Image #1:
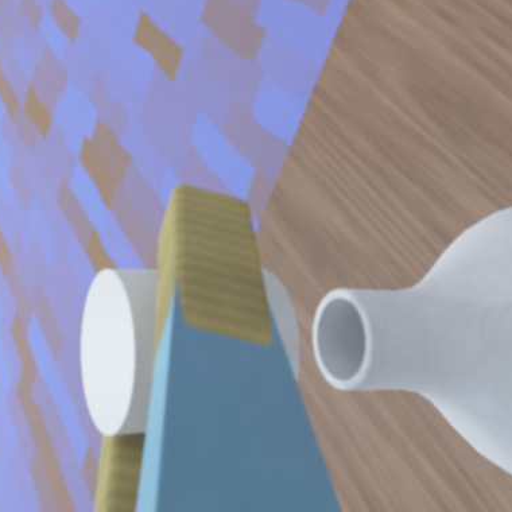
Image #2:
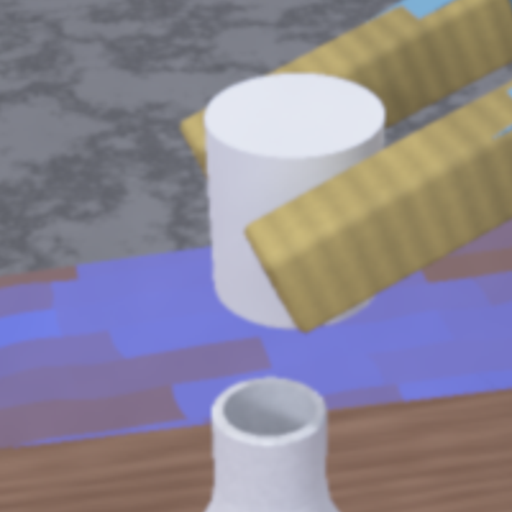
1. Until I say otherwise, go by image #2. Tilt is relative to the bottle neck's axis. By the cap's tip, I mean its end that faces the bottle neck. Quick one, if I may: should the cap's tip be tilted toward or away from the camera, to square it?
Toward
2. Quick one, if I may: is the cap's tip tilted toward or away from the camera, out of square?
Away
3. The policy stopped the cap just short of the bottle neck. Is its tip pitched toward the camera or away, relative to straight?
Its tip is pitched away from the camera.
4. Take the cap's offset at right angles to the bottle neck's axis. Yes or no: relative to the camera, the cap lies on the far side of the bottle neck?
Yes
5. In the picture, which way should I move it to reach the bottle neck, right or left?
left
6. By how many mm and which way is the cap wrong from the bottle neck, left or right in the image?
2.9 mm right
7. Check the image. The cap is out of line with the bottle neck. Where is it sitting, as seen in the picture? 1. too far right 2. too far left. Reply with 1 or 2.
1
